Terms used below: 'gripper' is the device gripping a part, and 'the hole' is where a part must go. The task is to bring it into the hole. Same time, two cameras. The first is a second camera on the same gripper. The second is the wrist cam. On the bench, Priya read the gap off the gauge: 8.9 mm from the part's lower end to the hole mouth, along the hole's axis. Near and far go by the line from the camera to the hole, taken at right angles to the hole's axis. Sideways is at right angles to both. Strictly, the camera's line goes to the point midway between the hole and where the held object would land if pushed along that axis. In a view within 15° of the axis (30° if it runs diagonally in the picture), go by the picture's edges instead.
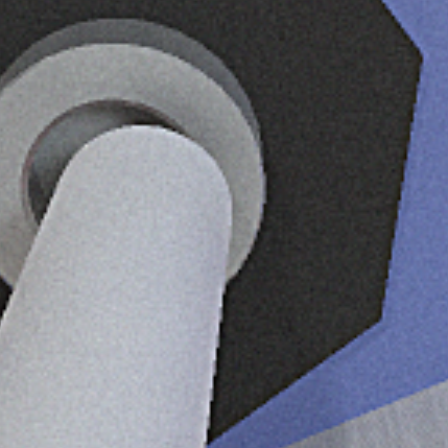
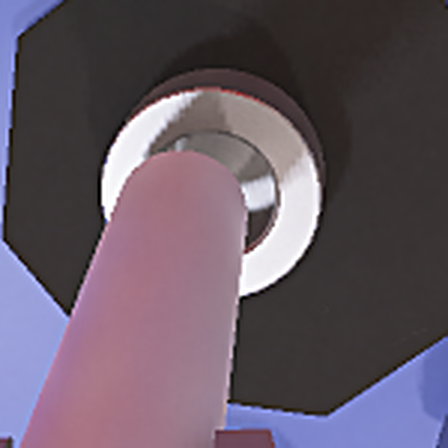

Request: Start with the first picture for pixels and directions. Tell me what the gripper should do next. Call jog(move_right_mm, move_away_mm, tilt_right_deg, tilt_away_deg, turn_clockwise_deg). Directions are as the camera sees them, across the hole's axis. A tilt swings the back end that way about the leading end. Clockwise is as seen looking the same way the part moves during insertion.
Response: jog(-3.6, 0.7, 2, 0, 0)
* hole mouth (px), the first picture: x=115, y=191
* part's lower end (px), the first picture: x=143, y=211
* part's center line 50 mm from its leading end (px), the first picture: x=103, y=365
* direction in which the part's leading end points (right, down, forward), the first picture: [-0.04, -0.33, 0.94]
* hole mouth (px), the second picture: x=211, y=196
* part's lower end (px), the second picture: x=182, y=213
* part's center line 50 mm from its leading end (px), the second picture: x=152, y=333
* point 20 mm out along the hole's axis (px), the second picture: x=197, y=235
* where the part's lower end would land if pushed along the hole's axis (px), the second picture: x=188, y=197
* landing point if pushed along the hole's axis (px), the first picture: x=146, y=190
